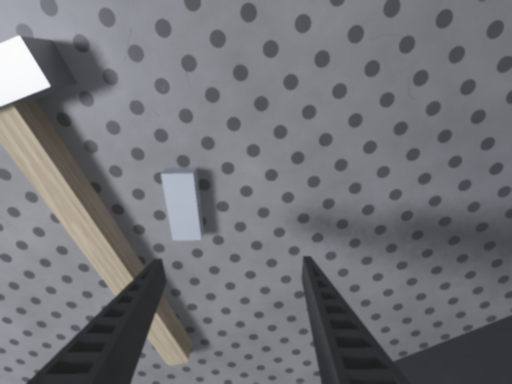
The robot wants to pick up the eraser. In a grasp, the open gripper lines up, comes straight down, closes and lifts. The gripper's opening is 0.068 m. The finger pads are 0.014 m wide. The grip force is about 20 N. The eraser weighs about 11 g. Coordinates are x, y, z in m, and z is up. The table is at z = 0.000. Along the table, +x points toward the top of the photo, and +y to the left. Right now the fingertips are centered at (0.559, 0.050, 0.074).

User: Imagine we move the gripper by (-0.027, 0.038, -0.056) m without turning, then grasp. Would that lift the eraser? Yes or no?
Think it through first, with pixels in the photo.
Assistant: Open fingertips: (140, 245) and (234, 243)
Their height above the table: 0.018 m
Way in: clear.
Between the pads: nothing. They close 0.006 m short of it.
Answer: No

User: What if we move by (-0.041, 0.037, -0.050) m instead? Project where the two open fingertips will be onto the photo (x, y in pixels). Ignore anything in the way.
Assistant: (142, 266) and (235, 265)

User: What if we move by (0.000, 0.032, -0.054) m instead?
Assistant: (142, 215) and (242, 213)

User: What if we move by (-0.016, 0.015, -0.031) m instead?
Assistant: (160, 255) and (269, 253)

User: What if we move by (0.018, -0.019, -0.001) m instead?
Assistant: (199, 239) and (344, 236)

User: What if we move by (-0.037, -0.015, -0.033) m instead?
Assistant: (210, 278) and (312, 277)
